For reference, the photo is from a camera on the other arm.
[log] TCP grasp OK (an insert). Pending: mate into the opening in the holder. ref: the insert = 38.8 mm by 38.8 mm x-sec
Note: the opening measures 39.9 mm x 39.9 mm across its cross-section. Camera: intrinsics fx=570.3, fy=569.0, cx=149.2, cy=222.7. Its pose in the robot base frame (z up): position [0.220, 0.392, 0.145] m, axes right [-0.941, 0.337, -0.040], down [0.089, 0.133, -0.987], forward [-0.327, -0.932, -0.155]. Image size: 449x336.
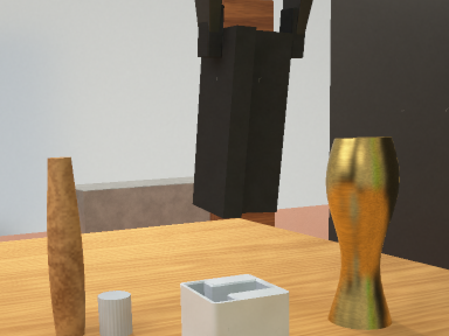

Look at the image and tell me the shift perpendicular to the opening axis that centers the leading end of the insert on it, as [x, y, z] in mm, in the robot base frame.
[8.0, 6.7, 0.0]
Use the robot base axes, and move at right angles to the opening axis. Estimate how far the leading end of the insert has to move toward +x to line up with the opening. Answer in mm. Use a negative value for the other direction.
8
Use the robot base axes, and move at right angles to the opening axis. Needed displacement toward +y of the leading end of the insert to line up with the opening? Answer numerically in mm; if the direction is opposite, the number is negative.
7
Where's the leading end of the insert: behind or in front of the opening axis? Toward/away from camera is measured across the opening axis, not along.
Behind
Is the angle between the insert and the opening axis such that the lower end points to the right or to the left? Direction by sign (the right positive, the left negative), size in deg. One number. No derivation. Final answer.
-5
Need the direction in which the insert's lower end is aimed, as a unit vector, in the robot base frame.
[0.05, -0.09, -0.99]
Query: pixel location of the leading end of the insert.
(238, 210)
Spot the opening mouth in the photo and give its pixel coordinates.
(232, 287)
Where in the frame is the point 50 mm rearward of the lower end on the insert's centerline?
(245, 119)
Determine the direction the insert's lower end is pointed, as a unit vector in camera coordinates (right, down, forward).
[-0.04, 0.97, 0.22]
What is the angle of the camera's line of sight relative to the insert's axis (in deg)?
79 deg
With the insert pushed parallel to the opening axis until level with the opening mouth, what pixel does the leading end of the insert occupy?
(239, 283)
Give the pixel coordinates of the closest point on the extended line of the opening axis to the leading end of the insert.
(231, 212)
